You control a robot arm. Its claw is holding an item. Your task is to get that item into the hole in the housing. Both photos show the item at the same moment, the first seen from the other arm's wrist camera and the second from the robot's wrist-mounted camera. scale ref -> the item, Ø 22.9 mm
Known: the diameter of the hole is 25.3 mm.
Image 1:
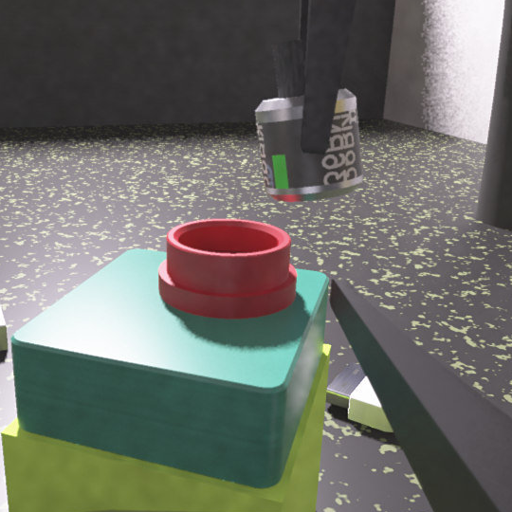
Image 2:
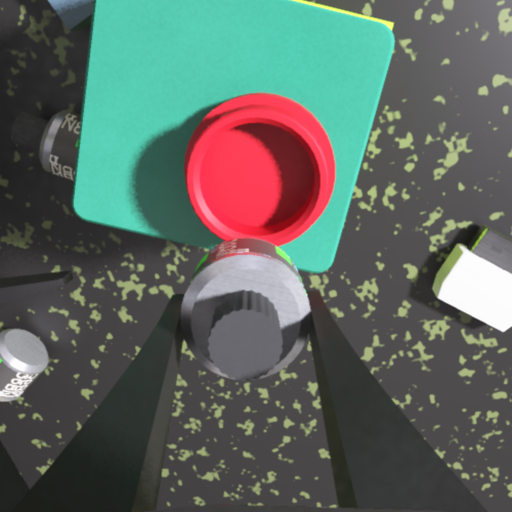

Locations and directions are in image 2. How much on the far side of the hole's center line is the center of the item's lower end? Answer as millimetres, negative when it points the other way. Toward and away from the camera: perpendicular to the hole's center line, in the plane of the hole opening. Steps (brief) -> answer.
Image 2: leading end at (246, 289), hole at (256, 182)
Image 1: leading end at (313, 193), hole at (228, 235)
Let g be the gap along the axis, d the offset away from image 2's camera, and s the offset to the right in image 2
s ≈ 3.3 mm
In image 2 it looks 22.0 mm out along the axis: 0.24 g + 0.97 d - 0.05 s = 22.0
In image 1 it looks 10.7 mm out along the axis: 0.95 g - 0.08 d + 0.29 s = 10.7
Solving: g = 11.9 mm, d = 19.9 mm
So: 19.9
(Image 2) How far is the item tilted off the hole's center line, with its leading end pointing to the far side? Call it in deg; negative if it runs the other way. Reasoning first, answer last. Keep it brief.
If it were straight, the item would be seen about 24° from end-on
It's seen about 14° from end-on
Its rear end leans 24 - 14 = 10° to the near side, so its leading end points to the far side
So: 10
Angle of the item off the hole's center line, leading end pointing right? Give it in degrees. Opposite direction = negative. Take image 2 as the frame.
-2
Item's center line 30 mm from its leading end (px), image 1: (300, 64)
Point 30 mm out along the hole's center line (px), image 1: (232, 114)
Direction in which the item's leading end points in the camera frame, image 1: [0.15, 0.96, 0.22]
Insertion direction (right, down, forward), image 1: [0.00, 0.95, 0.32]
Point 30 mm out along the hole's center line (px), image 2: (244, 223)
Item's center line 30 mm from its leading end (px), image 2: (245, 334)
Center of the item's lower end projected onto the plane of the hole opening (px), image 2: (250, 268)
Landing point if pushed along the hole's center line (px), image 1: (310, 241)
